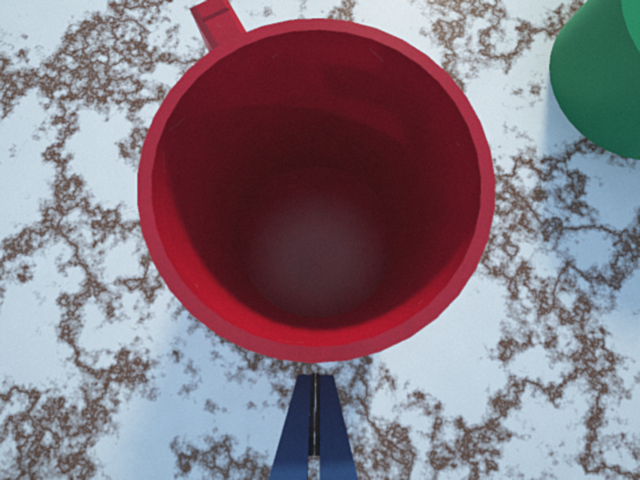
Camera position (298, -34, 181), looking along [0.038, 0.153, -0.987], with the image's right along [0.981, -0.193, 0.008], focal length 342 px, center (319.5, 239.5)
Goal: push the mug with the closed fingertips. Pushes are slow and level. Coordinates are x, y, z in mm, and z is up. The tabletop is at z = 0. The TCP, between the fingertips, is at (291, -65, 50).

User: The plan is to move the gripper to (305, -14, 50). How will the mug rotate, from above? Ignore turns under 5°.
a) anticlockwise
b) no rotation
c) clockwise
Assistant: a

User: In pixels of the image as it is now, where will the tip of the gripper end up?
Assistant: (326, 240)
